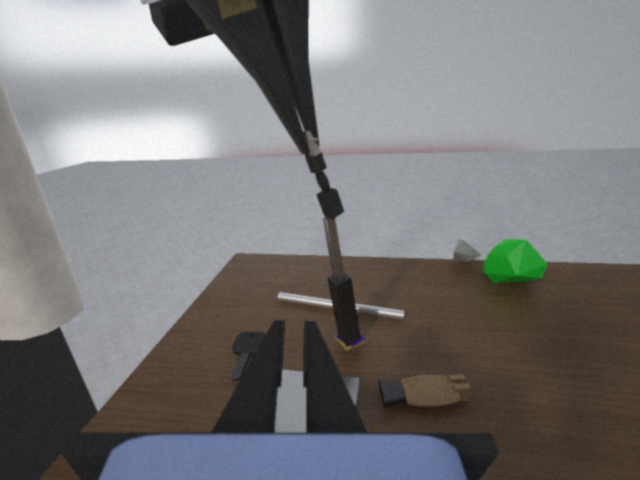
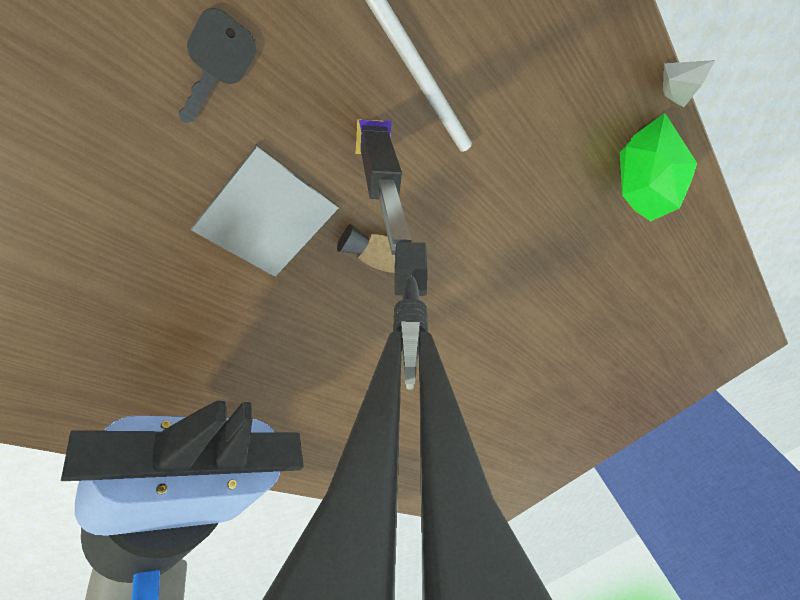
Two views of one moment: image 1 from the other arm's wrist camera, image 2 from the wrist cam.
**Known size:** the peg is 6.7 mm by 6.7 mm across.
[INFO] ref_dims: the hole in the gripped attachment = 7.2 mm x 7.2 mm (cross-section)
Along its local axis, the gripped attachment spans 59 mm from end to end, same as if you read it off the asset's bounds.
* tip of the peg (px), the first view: (328, 216)
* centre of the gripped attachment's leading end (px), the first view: (334, 214)
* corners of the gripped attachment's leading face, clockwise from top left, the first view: (323, 216), (335, 208), (345, 211), (333, 219)
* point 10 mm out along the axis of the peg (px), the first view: (326, 203)
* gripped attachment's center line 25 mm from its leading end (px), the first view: (322, 181)
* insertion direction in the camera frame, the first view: [0.17, 0.87, 0.46]
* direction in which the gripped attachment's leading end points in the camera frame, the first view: [0.32, 0.81, 0.50]
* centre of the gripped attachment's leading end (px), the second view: (411, 255)
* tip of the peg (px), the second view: (401, 247)
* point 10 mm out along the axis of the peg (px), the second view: (405, 263)
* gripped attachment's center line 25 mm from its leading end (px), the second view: (410, 296)
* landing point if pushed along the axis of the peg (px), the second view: (410, 253)
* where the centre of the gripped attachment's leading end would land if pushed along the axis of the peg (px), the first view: (334, 215)
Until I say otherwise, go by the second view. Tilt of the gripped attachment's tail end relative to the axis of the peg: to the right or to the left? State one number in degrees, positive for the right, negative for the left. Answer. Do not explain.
-9
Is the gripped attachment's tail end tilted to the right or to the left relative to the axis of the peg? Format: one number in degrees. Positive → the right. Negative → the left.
-9
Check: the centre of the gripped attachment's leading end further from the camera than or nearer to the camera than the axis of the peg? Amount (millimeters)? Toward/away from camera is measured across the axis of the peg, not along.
3.5 mm further
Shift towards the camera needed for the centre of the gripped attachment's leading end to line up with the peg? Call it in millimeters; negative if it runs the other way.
3.5
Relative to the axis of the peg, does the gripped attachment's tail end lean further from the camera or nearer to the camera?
nearer
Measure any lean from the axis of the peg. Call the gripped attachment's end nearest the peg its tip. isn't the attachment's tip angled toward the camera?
no
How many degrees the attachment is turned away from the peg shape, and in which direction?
7° counterclockwise
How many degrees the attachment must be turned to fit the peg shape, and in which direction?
7° clockwise
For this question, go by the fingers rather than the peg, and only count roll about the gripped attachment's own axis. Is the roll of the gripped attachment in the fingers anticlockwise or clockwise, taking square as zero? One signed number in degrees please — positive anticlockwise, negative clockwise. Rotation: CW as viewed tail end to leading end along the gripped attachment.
0
